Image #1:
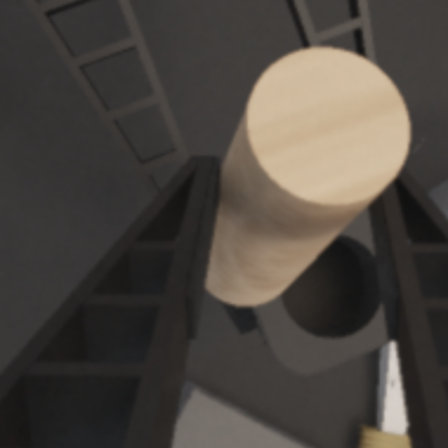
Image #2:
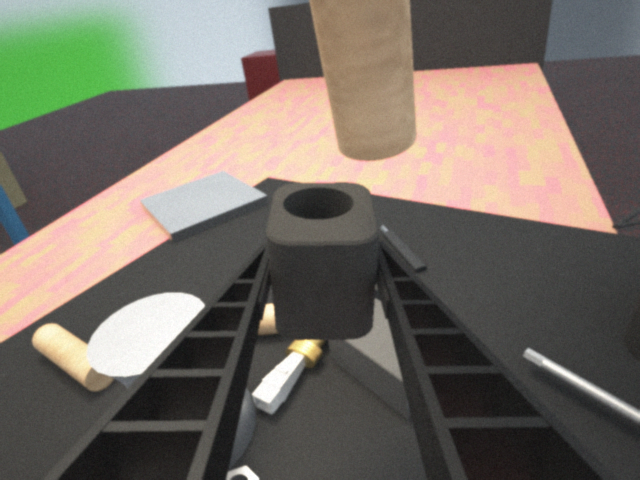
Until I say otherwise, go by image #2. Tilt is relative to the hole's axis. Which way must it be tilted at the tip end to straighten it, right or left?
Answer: left
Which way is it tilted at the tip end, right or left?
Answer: right
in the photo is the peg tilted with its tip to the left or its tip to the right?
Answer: right
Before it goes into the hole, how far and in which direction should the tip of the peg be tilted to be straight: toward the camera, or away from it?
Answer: 10° toward the camera
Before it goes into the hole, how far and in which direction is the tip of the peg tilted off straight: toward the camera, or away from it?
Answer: 10° away from the camera
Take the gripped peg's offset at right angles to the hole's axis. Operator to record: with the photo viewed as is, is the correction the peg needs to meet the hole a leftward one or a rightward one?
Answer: Leftward
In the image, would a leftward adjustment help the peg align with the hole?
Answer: Yes
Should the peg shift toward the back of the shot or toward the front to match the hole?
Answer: Toward the back
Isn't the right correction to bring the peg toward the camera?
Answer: No
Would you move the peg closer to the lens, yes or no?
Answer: No
